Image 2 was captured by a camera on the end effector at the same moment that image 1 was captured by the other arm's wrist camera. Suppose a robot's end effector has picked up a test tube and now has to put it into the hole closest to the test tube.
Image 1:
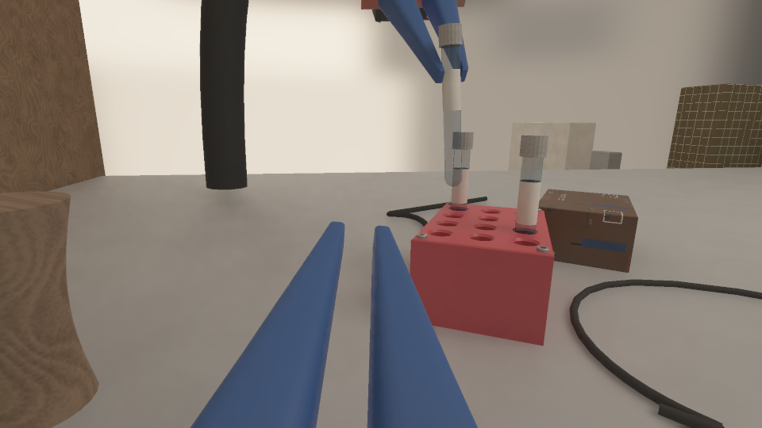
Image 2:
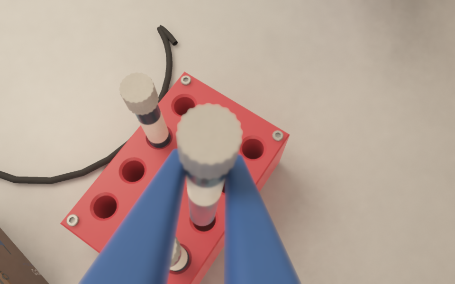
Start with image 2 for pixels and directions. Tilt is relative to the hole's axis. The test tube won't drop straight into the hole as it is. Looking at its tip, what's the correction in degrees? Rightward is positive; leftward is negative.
+4.7°
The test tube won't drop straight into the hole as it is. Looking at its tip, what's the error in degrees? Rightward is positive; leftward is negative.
-4.7°
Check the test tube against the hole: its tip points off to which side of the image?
Left
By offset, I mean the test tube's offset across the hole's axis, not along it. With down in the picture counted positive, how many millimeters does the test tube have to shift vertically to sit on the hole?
-1.7 mm
